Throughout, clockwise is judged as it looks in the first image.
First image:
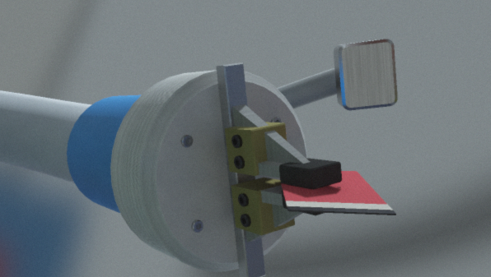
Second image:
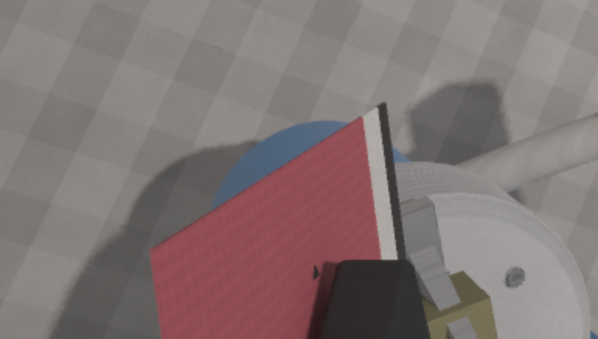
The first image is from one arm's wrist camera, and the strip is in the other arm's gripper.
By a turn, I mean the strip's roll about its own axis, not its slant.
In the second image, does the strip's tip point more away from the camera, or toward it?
away
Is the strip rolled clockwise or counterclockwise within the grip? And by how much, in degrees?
clockwise, 7°
